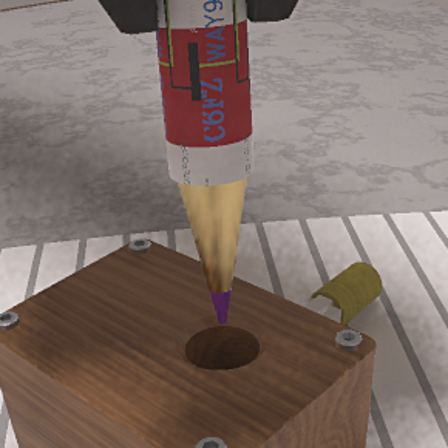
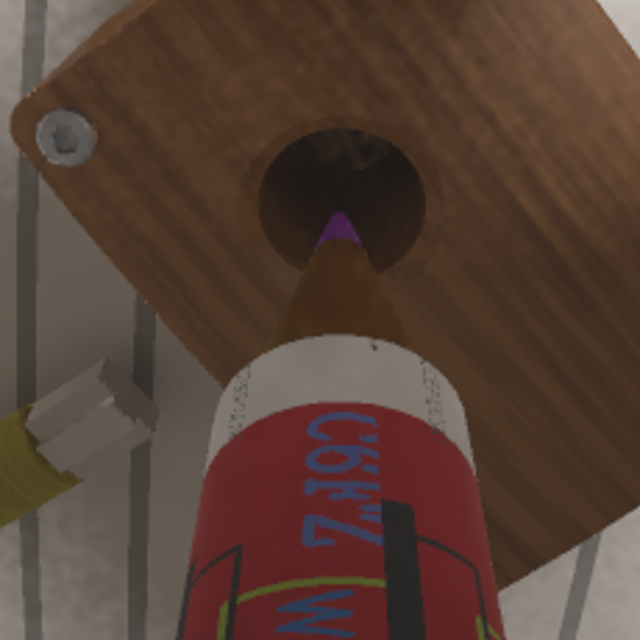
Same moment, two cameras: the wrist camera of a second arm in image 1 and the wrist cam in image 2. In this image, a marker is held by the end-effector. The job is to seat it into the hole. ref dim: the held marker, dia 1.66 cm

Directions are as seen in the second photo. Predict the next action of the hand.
Swing the marker's back end 4 deg nearer to the camera, pivoting on its leading end. Move the marker 1.7 mm further from the camera. Then push it straight in.
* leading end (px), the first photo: [222, 322]
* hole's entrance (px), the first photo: [221, 341]
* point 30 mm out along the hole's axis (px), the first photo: [214, 221]
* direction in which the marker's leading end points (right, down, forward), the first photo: [0.05, 0.81, 0.58]
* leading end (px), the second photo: [339, 220]
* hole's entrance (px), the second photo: [341, 213]
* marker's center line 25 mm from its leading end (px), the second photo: [339, 360]
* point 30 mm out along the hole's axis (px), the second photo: [341, 355]
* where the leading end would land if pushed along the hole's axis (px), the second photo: [339, 197]
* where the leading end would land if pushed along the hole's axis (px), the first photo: [224, 345]
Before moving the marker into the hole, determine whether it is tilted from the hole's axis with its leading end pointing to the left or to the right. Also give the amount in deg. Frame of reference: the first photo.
1 deg right
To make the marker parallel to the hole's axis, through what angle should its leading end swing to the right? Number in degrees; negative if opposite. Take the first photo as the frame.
-1
